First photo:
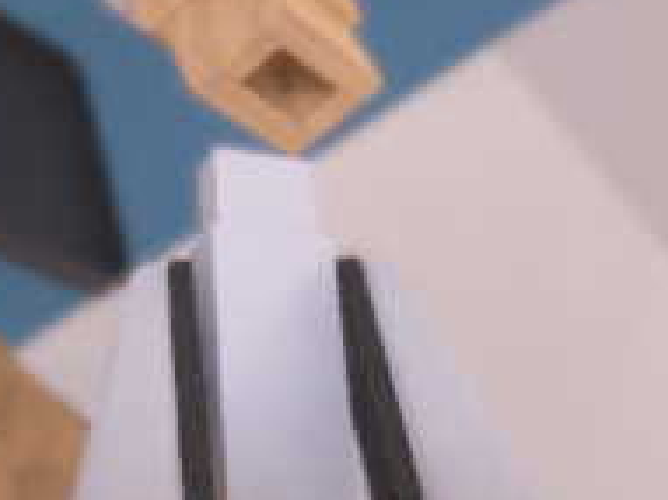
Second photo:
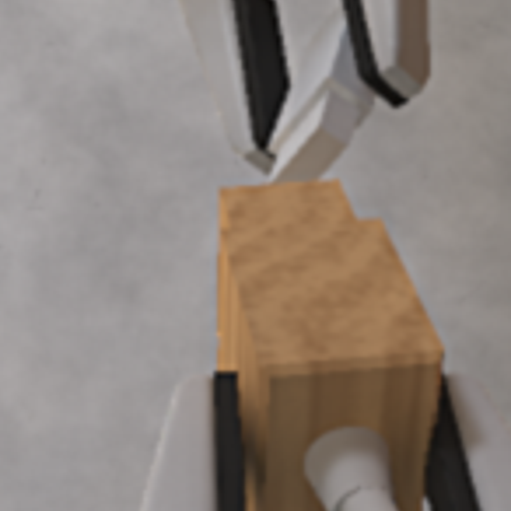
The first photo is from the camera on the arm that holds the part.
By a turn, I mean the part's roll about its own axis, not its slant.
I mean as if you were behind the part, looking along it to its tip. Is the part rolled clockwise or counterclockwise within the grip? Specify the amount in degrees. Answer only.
18 degrees clockwise
